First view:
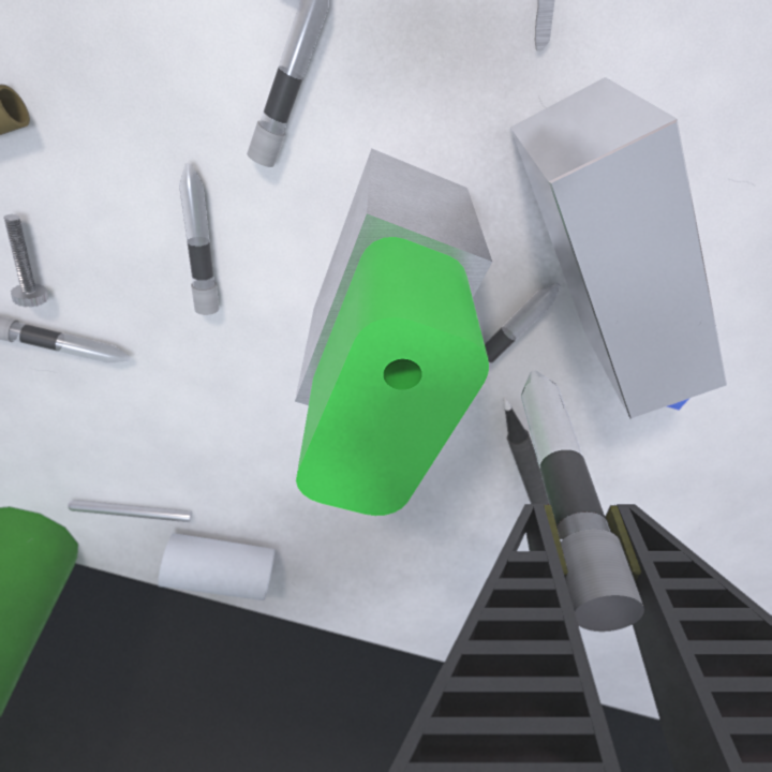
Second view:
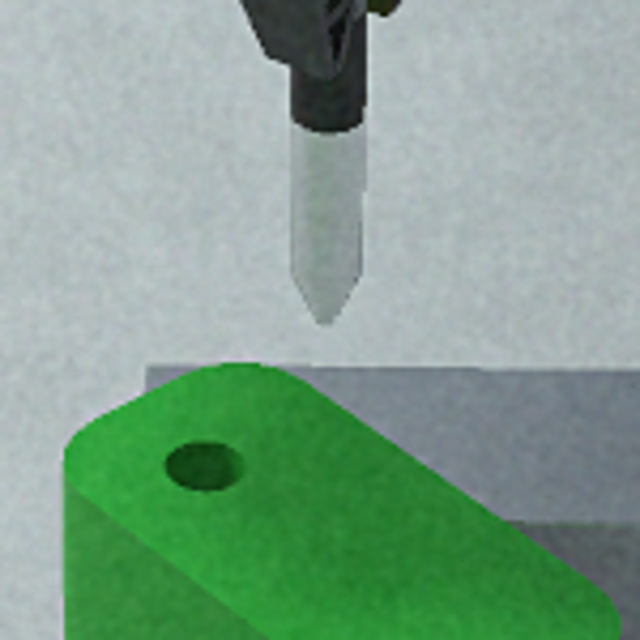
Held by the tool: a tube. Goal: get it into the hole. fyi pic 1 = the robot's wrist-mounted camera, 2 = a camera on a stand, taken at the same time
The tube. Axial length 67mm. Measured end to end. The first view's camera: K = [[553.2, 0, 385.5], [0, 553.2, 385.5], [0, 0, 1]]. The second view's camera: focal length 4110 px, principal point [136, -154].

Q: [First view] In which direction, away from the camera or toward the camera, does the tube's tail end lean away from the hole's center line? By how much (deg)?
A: Toward, 1°
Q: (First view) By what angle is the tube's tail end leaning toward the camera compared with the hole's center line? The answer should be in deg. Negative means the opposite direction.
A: +1
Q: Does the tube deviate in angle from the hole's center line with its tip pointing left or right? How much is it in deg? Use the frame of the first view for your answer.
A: Right, 1°
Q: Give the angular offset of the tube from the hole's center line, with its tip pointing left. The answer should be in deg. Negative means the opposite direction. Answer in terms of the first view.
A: -1
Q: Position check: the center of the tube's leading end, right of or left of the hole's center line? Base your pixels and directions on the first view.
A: Right
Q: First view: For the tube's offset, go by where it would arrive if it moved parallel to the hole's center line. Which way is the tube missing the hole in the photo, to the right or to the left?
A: It's missing it to the right.
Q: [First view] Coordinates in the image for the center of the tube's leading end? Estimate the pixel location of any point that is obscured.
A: [533, 373]
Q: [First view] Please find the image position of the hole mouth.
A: [402, 374]
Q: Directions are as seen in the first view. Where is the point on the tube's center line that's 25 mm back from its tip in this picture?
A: [554, 440]
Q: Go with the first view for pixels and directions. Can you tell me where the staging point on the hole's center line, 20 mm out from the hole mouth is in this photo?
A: [404, 426]
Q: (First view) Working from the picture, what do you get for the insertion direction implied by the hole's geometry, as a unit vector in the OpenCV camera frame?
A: [0.00, -0.62, 0.79]
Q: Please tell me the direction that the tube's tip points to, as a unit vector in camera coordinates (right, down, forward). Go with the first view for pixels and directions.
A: [0.03, -0.61, 0.79]
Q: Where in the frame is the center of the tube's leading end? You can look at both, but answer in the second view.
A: [324, 321]
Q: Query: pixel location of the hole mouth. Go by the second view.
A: [205, 466]
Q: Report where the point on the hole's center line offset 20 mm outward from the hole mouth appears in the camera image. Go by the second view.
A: [207, 334]
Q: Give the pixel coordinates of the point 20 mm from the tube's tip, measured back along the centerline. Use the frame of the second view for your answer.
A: [326, 195]
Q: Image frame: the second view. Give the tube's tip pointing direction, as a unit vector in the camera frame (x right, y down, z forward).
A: [0.01, 0.86, 0.51]
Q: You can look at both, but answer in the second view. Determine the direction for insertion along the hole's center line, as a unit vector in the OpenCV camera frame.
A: [-0.01, 0.87, 0.49]
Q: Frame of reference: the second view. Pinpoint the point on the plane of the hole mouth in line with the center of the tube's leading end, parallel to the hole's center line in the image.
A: [324, 322]
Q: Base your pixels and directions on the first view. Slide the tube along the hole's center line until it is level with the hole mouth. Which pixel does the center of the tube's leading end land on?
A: [533, 373]
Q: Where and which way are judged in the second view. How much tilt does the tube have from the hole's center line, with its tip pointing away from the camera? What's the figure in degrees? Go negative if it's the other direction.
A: +1
